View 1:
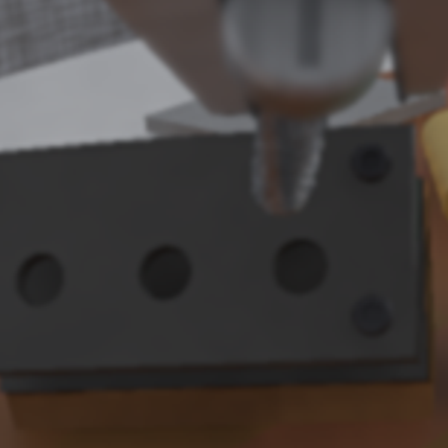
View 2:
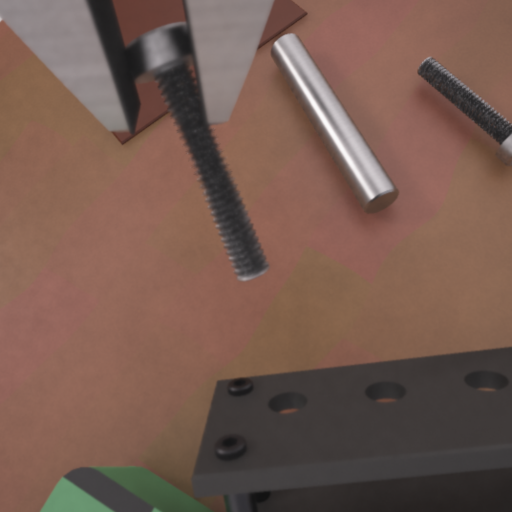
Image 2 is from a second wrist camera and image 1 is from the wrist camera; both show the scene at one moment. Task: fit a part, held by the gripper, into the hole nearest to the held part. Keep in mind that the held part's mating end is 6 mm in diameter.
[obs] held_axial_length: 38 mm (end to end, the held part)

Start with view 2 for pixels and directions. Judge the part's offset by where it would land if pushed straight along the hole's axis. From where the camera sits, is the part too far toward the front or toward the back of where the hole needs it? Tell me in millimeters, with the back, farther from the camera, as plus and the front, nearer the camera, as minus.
-2.6 mm
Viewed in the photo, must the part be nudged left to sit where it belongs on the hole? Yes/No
No
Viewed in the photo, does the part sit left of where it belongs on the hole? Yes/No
Yes
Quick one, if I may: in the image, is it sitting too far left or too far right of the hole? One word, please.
left
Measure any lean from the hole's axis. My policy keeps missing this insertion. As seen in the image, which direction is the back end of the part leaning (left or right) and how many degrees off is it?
Left, 13 degrees
